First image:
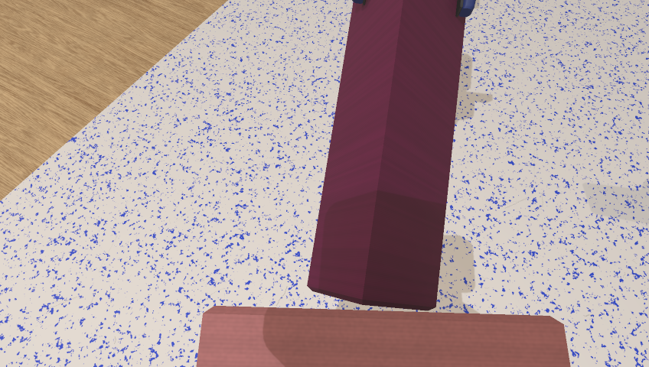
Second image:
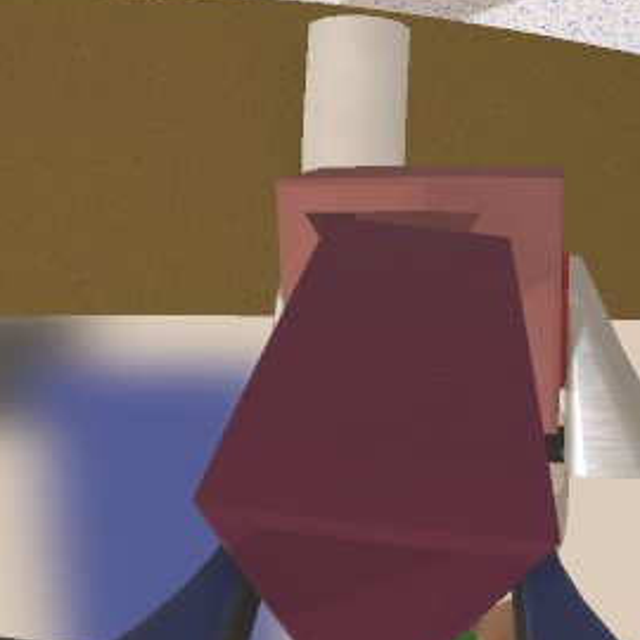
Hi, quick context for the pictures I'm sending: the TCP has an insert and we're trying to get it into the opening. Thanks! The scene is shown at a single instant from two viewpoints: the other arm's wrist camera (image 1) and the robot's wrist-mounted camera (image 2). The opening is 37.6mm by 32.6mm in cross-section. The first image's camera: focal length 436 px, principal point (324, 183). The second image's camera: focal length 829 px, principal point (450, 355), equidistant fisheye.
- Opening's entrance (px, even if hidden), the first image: (342, 322)
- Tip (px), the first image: (367, 302)
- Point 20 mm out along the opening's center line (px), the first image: (343, 243)
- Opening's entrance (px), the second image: (391, 262)
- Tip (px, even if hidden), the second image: (415, 273)
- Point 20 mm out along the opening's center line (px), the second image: (369, 282)
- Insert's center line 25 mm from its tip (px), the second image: (408, 322)
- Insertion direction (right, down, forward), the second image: [0.14, -0.29, 0.95]
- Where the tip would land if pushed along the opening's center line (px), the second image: (419, 268)
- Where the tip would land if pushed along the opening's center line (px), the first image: (367, 322)
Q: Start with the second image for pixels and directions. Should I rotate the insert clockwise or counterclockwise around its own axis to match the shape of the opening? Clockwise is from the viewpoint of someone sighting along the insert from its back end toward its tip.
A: Counterclockwise
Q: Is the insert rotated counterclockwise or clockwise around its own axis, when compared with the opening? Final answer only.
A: Clockwise
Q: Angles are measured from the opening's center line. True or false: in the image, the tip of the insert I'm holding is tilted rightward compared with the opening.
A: False
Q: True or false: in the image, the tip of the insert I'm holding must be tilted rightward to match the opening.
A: True
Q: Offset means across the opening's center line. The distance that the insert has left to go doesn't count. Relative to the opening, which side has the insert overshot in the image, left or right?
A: Right
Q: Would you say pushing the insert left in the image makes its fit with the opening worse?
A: No
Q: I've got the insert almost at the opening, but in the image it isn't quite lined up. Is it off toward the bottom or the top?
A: bottom
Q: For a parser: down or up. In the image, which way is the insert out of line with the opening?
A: down
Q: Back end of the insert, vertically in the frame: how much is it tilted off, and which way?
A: 9°, down
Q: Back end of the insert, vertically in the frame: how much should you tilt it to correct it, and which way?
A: 9°, up
